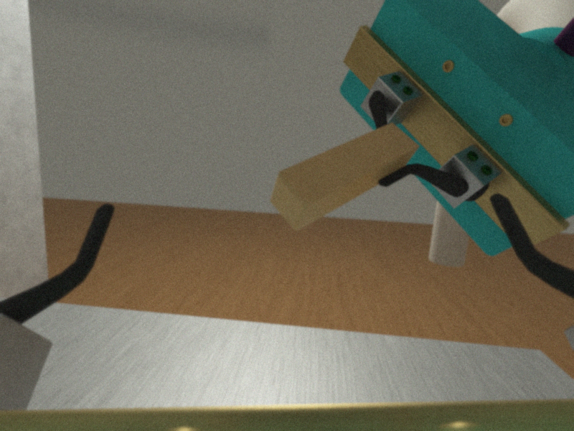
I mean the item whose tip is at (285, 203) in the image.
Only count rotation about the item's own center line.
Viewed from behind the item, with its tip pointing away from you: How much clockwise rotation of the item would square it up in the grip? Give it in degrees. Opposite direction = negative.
-6
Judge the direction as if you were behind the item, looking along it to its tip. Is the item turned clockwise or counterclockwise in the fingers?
clockwise
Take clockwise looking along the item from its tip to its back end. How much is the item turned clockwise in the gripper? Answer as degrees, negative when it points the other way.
-6
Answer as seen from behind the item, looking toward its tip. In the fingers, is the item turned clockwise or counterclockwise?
clockwise
